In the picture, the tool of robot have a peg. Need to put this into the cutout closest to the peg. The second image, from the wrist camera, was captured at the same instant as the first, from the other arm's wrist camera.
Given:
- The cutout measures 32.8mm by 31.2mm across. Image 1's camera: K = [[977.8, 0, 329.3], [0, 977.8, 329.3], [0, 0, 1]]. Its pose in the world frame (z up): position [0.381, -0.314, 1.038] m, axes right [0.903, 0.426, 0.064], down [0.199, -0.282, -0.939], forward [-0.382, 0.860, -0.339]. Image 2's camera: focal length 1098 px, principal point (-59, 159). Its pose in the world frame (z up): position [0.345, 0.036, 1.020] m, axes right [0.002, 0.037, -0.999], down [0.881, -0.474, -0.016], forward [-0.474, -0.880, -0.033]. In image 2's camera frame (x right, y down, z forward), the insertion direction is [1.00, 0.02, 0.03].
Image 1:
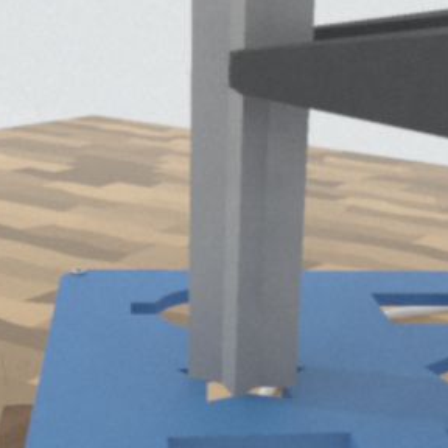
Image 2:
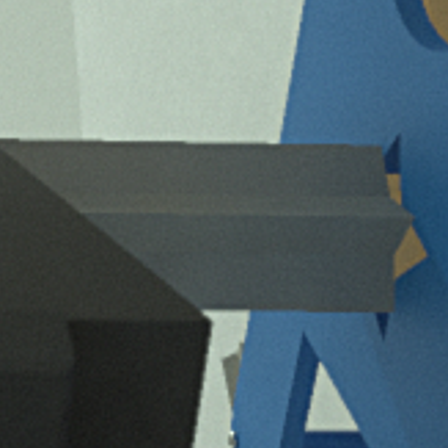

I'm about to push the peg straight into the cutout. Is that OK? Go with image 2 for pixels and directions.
No. Roll the peg 20° clockwise, as seen from its back end. Then guide it straight in.
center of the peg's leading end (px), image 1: (244, 375)
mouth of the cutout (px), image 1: (243, 376)
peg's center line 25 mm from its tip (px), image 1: (247, 278)
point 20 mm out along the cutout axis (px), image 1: (246, 299)
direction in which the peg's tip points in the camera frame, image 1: [-0.06, 0.94, 0.34]
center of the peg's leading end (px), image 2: (376, 231)
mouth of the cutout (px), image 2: (376, 232)
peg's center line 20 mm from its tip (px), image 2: (251, 229)
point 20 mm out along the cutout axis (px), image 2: (252, 230)
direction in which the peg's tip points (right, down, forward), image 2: [1.00, 0.02, 0.03]
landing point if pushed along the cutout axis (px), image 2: (377, 231)
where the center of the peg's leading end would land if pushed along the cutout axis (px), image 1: (244, 376)
